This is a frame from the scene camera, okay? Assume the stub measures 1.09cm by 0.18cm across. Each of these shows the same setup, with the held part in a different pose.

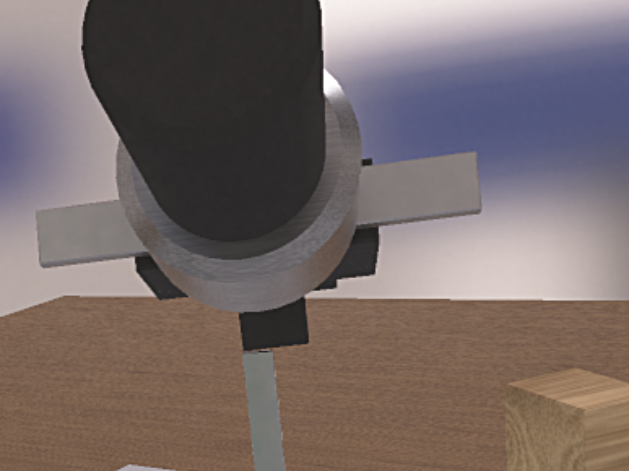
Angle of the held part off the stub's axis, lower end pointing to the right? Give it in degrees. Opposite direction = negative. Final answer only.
1
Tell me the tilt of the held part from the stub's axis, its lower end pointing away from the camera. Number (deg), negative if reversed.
0
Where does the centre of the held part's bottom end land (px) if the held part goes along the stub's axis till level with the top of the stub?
(276,350)

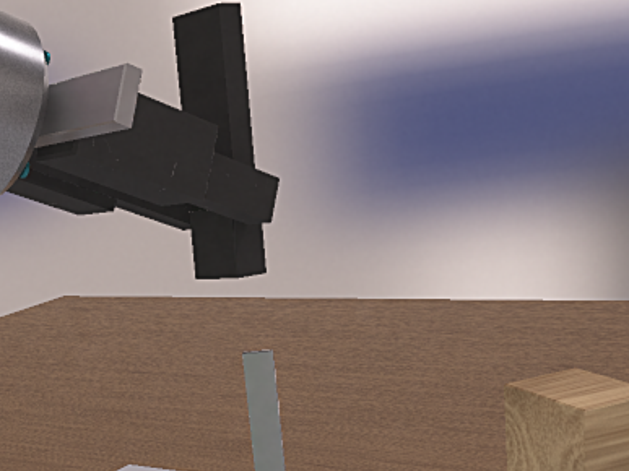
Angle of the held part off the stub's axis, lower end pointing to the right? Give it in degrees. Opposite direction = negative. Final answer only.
-1
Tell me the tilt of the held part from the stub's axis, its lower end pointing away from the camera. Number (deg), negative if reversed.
-6
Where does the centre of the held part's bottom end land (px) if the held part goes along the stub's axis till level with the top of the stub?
(239,355)

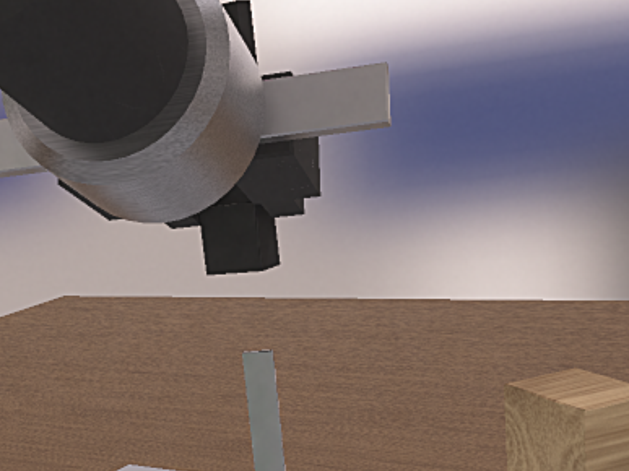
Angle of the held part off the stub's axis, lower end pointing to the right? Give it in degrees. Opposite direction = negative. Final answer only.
1
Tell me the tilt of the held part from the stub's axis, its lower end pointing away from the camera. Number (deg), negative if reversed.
-3
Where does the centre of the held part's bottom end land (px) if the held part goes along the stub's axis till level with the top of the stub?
(251,349)

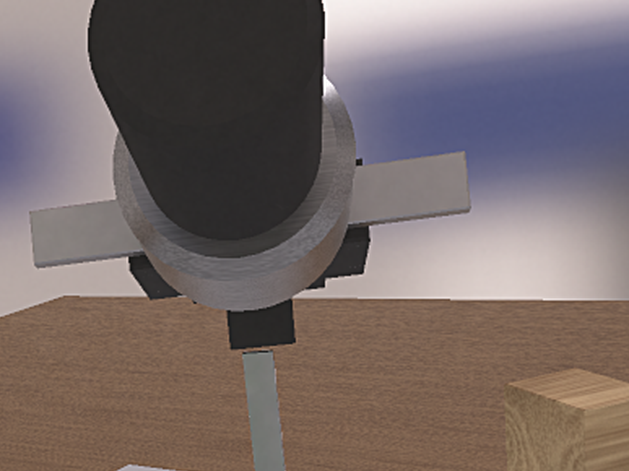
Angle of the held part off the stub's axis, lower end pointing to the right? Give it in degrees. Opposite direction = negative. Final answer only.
-1
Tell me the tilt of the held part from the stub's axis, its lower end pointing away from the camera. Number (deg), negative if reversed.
0
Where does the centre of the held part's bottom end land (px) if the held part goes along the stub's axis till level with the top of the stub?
(263,349)

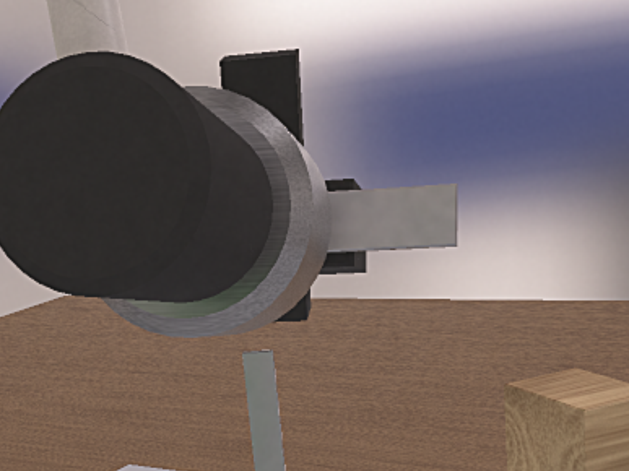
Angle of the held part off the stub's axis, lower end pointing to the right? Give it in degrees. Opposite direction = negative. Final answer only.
-2
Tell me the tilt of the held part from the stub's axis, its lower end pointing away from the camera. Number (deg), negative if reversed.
9
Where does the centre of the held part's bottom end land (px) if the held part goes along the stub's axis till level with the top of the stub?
(279,349)

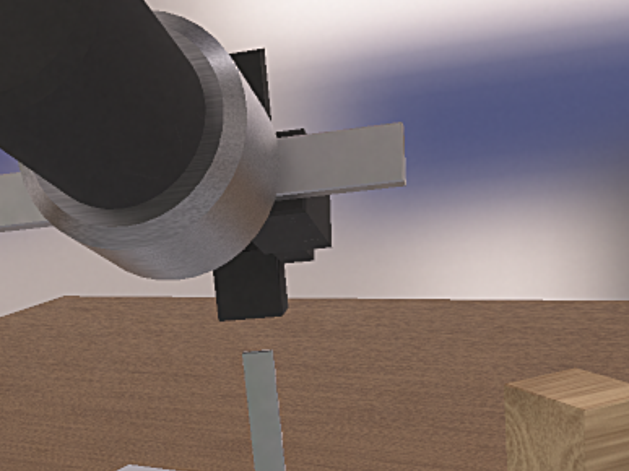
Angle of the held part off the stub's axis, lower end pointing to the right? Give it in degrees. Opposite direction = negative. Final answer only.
0
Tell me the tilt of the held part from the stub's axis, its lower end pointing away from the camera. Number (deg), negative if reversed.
0
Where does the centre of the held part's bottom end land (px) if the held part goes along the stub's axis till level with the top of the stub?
(257,351)

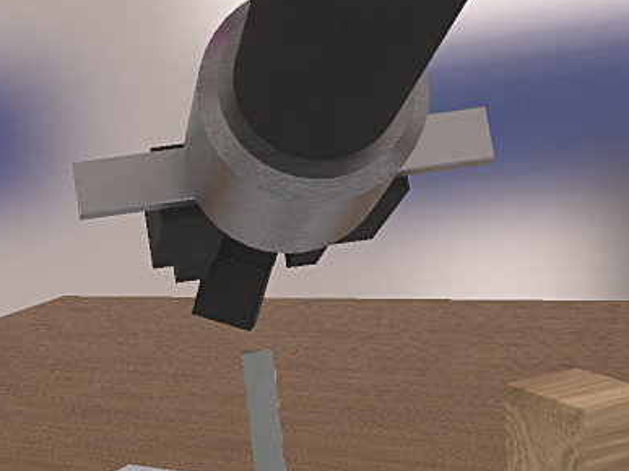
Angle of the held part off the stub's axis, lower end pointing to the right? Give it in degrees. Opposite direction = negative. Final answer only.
-21
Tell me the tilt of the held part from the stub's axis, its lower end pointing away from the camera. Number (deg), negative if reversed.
5
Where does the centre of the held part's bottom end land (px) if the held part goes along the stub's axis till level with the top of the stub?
(226,342)

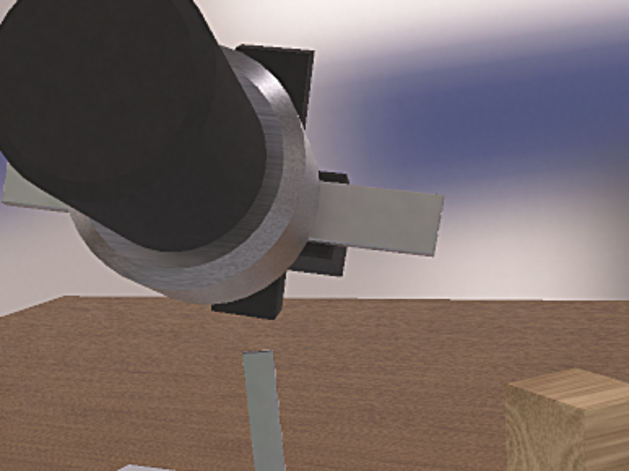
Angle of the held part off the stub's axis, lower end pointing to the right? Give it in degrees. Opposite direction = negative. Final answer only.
-12
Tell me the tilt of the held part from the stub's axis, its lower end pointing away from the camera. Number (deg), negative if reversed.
7
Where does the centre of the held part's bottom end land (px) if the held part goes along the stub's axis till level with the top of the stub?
(250,351)
